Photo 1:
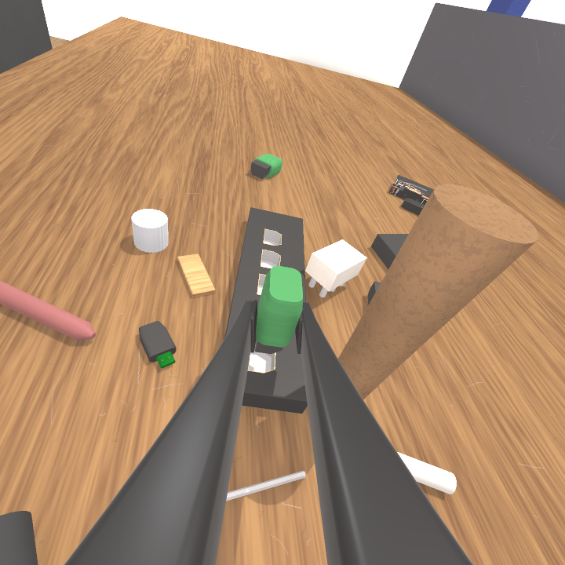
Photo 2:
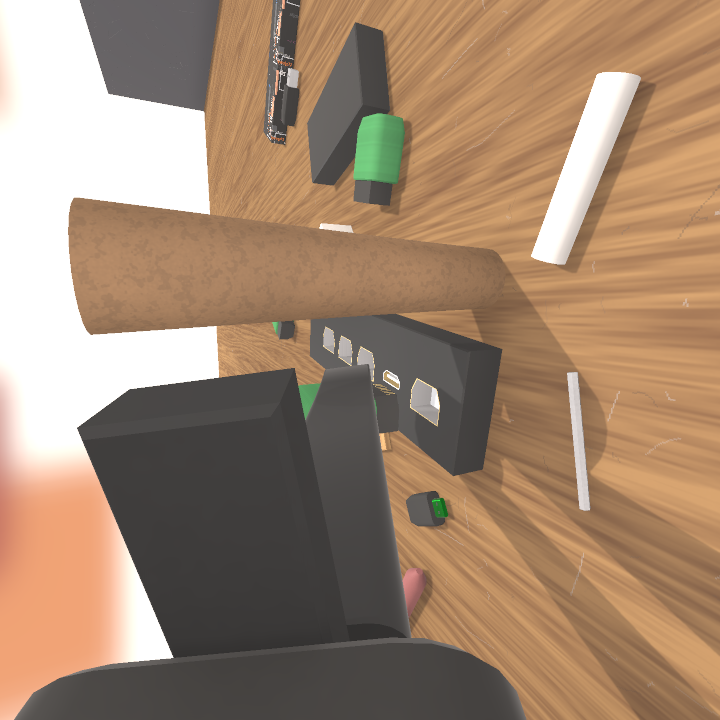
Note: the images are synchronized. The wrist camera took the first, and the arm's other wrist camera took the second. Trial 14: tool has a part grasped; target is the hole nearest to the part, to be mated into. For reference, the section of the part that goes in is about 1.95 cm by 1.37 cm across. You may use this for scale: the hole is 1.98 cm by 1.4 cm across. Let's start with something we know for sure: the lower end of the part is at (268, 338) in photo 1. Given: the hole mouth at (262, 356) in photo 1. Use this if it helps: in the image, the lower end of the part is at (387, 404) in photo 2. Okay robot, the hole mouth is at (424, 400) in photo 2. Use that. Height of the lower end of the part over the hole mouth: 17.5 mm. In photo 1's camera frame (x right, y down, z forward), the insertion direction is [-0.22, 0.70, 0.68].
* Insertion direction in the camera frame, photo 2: [0.91, -0.06, 0.41]
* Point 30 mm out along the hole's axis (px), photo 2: (359, 408)
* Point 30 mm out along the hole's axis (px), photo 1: (274, 323)
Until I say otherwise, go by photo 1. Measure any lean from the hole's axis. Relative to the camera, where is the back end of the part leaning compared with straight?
Away from the camera
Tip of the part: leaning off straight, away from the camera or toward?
Toward
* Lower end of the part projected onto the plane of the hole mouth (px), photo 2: (424, 400)
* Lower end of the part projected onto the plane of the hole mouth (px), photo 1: (262, 356)
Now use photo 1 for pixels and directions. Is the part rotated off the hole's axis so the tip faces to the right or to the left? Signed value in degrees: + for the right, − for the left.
1
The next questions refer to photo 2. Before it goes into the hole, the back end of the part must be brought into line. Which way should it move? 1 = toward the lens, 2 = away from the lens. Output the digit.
1
